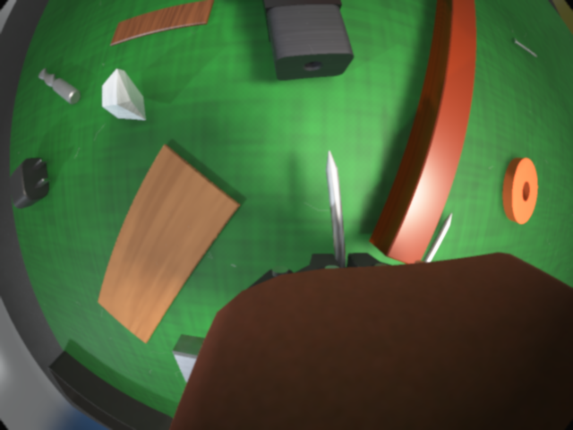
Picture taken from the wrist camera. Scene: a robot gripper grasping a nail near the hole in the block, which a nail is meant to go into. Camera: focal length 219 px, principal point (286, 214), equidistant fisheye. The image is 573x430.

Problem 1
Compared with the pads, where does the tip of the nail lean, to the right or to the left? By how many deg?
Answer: 9.0° left

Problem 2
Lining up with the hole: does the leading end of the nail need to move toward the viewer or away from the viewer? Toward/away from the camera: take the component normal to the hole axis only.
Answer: Away

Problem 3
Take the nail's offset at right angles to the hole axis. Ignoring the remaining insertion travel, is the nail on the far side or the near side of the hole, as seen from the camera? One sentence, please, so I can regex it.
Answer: It is on the near side.

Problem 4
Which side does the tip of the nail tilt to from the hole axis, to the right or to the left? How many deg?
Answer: 0.3° right
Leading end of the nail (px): (329, 150)
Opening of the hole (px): (313, 66)
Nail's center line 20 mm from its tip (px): (336, 210)
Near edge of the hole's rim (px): (312, 62)
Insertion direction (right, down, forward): [-0.15, -0.97, -0.21]
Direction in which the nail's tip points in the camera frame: [-0.14, -0.97, -0.20]

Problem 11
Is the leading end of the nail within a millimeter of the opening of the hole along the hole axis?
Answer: No
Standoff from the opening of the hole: 33.3 mm
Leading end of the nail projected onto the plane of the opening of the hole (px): (312, 60)
